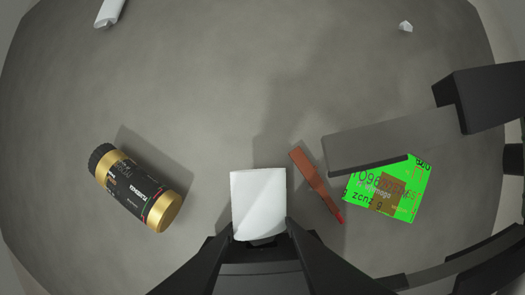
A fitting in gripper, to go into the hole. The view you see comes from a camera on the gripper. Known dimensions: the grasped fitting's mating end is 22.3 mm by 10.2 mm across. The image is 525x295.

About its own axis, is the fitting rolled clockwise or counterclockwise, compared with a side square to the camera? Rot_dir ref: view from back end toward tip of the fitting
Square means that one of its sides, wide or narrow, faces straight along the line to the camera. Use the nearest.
Counterclockwise

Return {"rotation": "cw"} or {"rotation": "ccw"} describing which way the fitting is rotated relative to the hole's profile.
{"rotation": "ccw"}

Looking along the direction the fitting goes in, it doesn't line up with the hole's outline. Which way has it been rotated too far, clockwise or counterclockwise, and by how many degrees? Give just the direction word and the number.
counterclockwise 29.5

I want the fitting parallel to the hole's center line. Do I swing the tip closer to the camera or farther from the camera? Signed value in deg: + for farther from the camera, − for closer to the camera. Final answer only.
+0.8

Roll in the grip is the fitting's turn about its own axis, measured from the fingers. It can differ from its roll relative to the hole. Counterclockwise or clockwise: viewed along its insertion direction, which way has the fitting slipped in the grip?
It has slipped counterclockwise in the grip.

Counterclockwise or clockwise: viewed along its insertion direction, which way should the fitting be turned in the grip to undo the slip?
It should be turned clockwise in the grip.

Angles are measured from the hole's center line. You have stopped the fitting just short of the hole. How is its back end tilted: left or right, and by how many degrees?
Right, 2.8°

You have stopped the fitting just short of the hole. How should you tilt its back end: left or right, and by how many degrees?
Left, 2.8°

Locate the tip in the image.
[261, 241]

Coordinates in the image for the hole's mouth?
[261, 244]

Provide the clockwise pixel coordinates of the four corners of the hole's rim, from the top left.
[246, 241], [276, 239], [277, 246], [245, 248]

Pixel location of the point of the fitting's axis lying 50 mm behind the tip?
[259, 178]

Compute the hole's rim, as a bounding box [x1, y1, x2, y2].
[245, 239, 277, 248]

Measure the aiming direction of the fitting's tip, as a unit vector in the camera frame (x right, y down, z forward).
[0.03, 1.00, -0.02]

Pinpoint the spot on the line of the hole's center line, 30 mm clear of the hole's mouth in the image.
[258, 207]

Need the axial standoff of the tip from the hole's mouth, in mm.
1 mm

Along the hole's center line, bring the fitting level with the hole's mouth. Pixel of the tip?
[261, 242]

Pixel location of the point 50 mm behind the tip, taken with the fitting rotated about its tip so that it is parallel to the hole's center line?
[256, 179]
